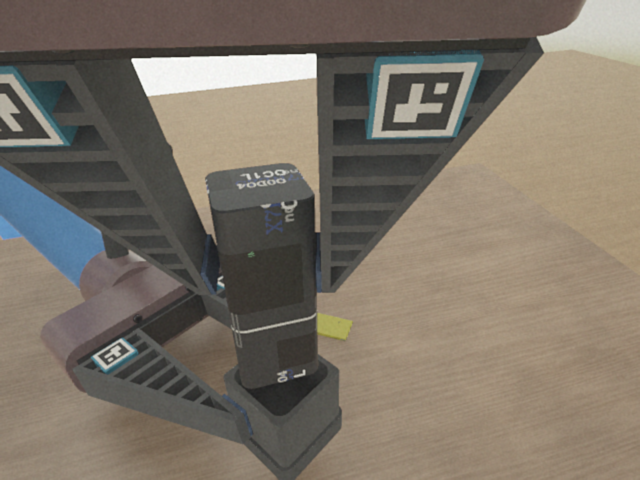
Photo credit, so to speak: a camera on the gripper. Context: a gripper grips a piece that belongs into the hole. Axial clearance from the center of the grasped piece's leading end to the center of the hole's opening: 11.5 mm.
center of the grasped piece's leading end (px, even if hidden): (274, 353)
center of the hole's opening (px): (281, 373)
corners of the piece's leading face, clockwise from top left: (234, 336), (300, 322), (319, 372), (244, 390)
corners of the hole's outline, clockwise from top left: (229, 375), (282, 334), (333, 370), (279, 421)
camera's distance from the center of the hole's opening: 18.1 cm
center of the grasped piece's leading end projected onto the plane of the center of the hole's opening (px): (277, 371)
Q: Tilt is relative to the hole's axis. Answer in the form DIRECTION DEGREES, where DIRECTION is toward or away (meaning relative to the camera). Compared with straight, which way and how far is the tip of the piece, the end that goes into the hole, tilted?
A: toward 2
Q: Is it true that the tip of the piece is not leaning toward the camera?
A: No
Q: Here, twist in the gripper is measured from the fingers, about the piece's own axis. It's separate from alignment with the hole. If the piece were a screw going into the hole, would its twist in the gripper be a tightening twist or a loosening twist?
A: It would be a loosening twist of 17 degrees.
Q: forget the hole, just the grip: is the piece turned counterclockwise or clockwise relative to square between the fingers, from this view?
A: counterclockwise
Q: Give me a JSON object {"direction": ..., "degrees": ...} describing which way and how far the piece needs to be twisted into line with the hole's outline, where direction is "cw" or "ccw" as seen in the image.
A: {"direction": "ccw", "degrees": 31}
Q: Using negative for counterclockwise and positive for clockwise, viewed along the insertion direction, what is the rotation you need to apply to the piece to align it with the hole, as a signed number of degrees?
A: -31°
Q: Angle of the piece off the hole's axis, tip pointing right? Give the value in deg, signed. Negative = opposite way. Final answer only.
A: -1
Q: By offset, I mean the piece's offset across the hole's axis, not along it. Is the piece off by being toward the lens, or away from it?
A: Away from the lens, 1.4 mm.
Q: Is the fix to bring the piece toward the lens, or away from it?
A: Toward the lens, 1.4 mm.
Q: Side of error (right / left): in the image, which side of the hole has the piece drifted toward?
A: Left
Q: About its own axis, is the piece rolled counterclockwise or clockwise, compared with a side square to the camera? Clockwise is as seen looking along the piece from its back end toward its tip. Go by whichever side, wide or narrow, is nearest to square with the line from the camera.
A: counterclockwise
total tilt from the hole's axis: 3°
